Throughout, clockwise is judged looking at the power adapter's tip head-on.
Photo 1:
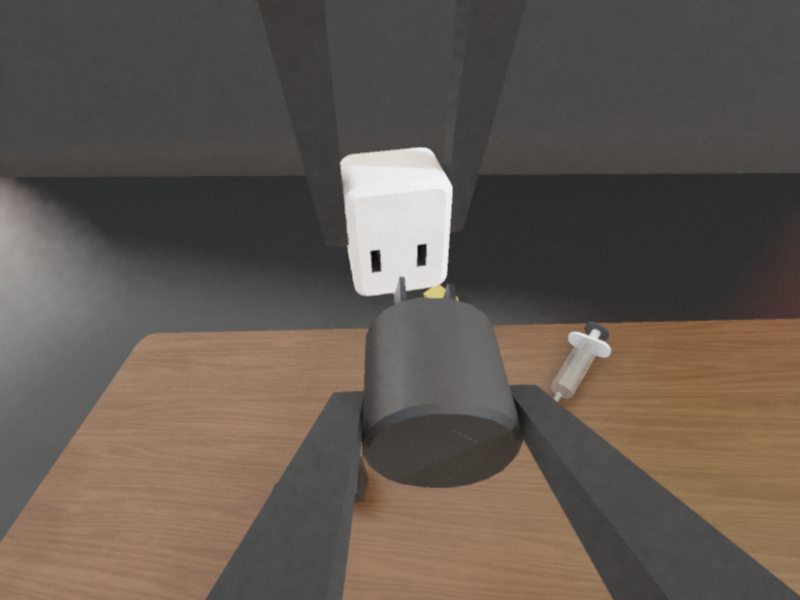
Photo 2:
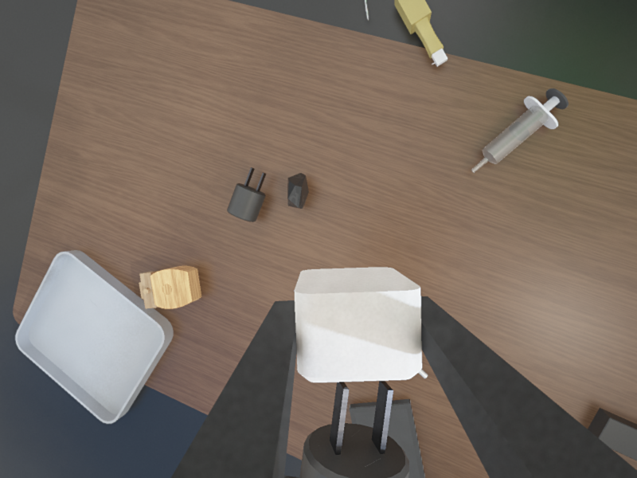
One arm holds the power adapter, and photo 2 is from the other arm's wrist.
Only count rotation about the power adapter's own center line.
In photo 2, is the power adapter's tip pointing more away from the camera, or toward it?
Toward
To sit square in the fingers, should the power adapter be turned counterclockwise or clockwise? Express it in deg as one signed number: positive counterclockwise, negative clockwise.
-13
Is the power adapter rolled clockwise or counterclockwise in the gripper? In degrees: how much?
13° counterclockwise
